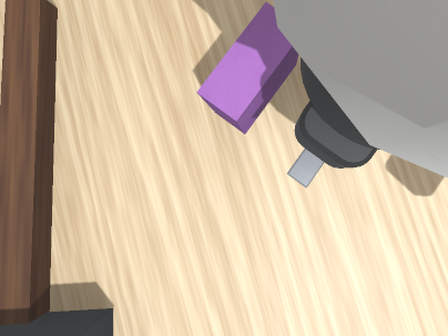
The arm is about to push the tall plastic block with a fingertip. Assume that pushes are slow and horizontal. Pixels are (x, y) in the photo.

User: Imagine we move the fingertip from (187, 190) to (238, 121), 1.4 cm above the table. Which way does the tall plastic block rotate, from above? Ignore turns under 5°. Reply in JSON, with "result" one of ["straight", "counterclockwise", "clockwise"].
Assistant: {"result": "straight"}
